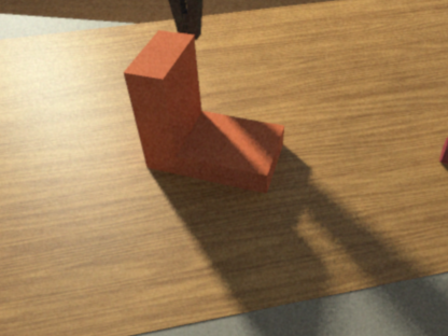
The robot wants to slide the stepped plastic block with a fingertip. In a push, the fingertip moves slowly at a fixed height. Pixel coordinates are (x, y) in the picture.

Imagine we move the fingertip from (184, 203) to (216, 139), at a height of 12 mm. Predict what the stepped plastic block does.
It slides, and turns counterclockwise by about 20° (seen from above).
